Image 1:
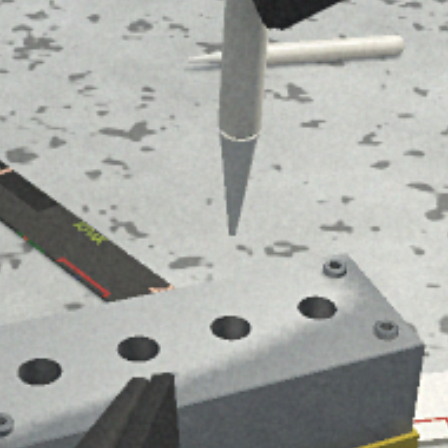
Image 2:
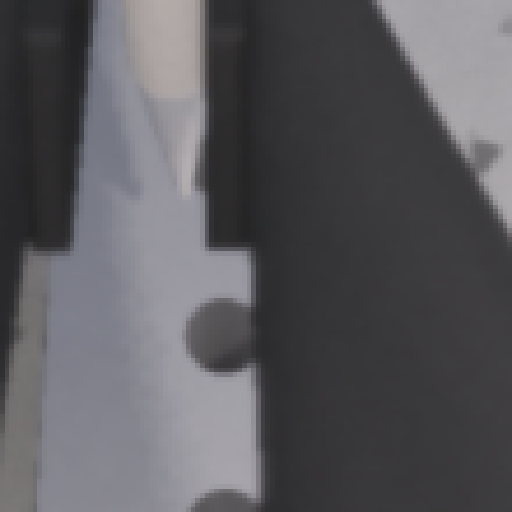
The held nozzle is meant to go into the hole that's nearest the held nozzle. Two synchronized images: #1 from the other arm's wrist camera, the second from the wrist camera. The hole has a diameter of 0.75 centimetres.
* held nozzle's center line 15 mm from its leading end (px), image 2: [175, 99]
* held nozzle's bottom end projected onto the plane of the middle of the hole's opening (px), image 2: [188, 312]
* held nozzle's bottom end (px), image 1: [232, 233]
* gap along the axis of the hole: 23.3 mm
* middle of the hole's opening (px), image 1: [230, 327]
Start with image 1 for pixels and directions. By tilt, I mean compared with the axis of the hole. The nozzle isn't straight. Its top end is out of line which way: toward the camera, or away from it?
toward
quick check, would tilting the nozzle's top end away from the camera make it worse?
no
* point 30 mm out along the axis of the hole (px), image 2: [223, 175]
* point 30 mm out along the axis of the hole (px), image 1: [238, 188]
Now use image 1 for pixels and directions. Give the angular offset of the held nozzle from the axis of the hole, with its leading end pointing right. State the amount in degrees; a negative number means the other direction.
-1
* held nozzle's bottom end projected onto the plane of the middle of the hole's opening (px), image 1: [226, 341]
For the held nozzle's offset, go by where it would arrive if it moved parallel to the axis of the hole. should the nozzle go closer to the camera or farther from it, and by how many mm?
farther from the camera, 4.0 mm
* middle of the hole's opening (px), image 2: [224, 336]
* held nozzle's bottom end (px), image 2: [184, 190]
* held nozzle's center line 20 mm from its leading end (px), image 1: [239, 133]
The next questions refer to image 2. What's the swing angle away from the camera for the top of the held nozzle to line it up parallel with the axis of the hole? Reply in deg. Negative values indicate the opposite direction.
0
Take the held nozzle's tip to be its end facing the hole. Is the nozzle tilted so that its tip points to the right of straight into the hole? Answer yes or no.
yes
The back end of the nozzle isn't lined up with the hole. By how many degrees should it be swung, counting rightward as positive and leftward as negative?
+2°
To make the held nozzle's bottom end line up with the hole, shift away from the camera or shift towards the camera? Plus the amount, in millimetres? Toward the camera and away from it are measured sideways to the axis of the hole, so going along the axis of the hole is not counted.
2.3 mm towards
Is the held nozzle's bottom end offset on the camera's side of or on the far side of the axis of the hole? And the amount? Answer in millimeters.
2.3 mm to the far side
